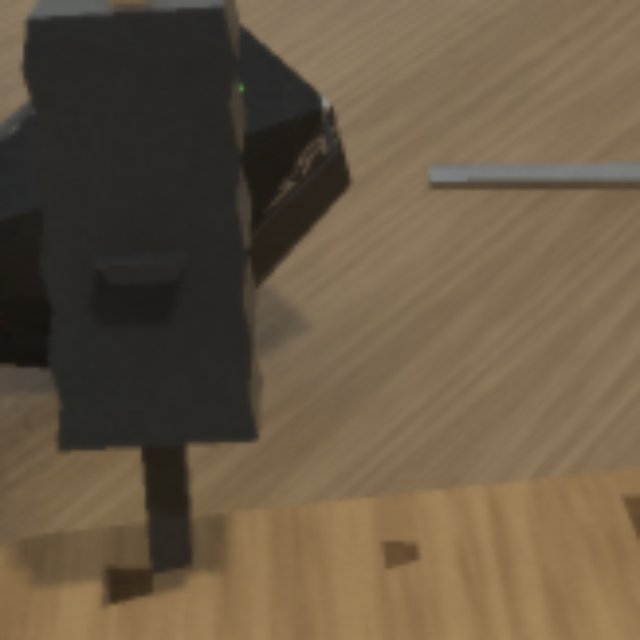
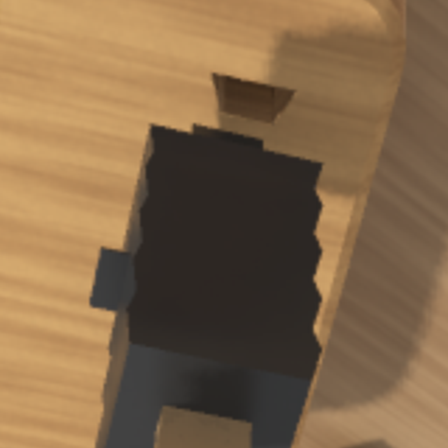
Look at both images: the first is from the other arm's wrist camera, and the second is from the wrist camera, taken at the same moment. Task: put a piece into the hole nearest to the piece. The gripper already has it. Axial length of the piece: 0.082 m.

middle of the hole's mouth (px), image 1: (128, 583)
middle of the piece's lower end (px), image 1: (173, 558)
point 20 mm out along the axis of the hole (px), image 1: (92, 329)
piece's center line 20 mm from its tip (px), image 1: (154, 296)
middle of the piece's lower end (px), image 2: (224, 144)
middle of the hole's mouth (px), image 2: (250, 101)
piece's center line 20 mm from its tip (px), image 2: (215, 268)
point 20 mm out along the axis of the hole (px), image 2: (236, 210)
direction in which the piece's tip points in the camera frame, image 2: [-0.01, -0.69, 0.72]
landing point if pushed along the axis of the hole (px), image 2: (226, 133)
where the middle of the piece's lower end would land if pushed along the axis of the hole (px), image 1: (177, 585)
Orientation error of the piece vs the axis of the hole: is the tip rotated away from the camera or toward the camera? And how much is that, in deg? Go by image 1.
toward, 2 degrees
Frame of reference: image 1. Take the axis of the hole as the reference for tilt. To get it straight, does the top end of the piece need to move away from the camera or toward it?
Toward
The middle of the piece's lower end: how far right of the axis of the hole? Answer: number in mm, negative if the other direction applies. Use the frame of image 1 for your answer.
3.6
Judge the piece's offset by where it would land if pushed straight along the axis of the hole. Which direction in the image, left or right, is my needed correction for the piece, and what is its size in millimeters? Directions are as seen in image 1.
Left, 3.6 mm
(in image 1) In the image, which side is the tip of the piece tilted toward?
Left
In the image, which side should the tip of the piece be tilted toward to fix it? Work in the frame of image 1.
Right
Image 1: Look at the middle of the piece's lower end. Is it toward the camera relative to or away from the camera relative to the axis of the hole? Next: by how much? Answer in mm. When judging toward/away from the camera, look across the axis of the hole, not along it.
toward, 1.8 mm
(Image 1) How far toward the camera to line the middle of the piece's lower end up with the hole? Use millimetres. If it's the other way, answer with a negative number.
-1.8
